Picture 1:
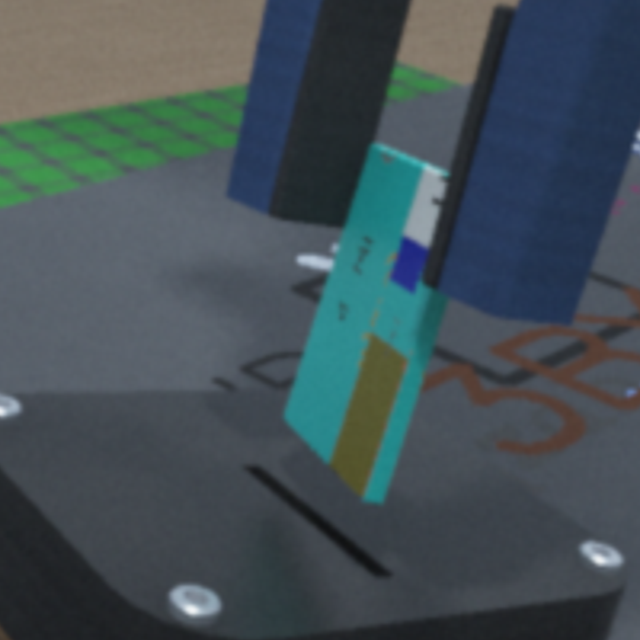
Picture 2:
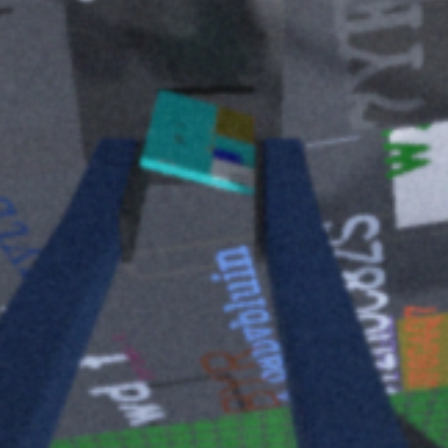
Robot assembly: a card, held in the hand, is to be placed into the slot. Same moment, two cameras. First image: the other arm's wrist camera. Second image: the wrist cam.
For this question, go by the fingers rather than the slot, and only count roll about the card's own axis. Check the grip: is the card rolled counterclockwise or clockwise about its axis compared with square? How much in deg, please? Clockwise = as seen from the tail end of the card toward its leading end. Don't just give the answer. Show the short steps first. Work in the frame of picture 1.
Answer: Across its leading end, its midline runs from (319, 457) to (337, 461)
Square in the fingers, that would run from (321, 458) to (336, 460)
So it's rolled about 18° clockwise
So: Clockwise, 18 degrees
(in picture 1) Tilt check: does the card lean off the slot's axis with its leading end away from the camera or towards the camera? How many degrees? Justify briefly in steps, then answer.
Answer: If it were straight, the card would be seen about 69° from end-on
It's seen about 76° from end-on
Its tail end leans 76 - 69 = 7° away from the camera, so its leading end points towards the camera
So: Towards, 7 degrees
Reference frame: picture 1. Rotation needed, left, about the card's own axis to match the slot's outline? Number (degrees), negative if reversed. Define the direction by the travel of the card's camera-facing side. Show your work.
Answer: Across its leading end, its midline runs from (319, 457) to (337, 461)
Matched to the slot, that would run from (321, 458) to (336, 460)
So it's rolled about 18° left
So: -18
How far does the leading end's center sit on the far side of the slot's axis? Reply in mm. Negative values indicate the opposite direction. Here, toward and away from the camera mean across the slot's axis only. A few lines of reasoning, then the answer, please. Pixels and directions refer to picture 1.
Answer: Picture 1: leading end at (328, 459), slot at (313, 517)
Picture 2: leading end at (205, 106), slot at (205, 90)
Let g be the gap along the axis, d the offset away from picture 1's camera, and s the offset to the right in picture 1
s ≈ -0.1 mm
In picture 1 it looks 6.1 mm out along the axis: 0.92 g + 0.4 d = 6.1
In picture 2 it looks 3.7 mm out along the axis: 0.54 g - 0.56 d - 0.62 s = 3.7
Solving: g = 6.7 mm, d = -0.1 mm
So: -0.1
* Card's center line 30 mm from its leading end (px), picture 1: (418, 183)
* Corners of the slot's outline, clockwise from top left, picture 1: (240, 465), (258, 464), (395, 576), (376, 578)
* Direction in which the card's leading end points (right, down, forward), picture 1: [-0.30, 0.95, 0.10]
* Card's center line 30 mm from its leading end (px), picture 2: (198, 172)
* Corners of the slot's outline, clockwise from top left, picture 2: (156, 88), (253, 85), (253, 93), (157, 96)
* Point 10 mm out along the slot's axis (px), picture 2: (205, 113)
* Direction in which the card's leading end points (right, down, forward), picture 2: [-0.01, -0.36, 0.93]
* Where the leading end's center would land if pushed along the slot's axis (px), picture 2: (205, 91)
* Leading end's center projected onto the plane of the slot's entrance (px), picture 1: (313, 517)
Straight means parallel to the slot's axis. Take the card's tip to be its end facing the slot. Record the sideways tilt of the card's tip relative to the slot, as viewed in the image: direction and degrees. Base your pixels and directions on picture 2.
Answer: Right, 3°
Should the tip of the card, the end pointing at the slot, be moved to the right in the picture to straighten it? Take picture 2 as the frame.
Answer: No
